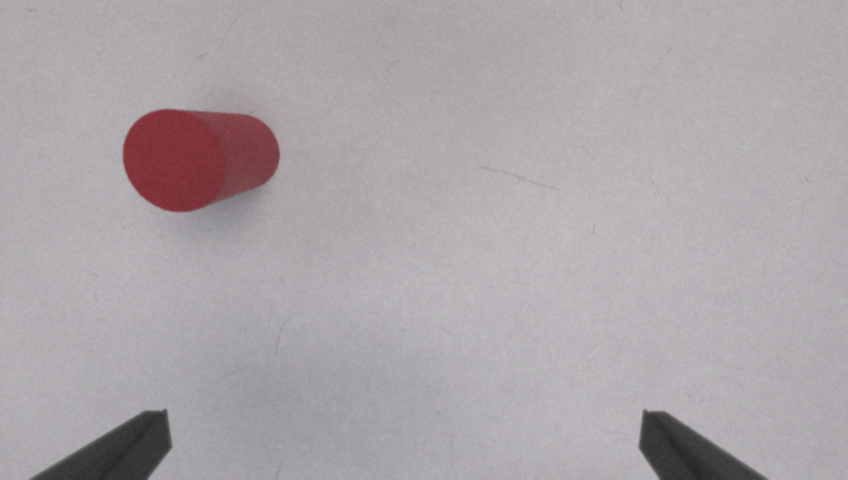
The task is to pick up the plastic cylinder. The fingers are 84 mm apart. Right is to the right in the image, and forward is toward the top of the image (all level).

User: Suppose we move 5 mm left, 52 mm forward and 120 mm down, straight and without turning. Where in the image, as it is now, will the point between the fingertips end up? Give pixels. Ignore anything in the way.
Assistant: [402, 127]

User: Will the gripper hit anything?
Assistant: Yes
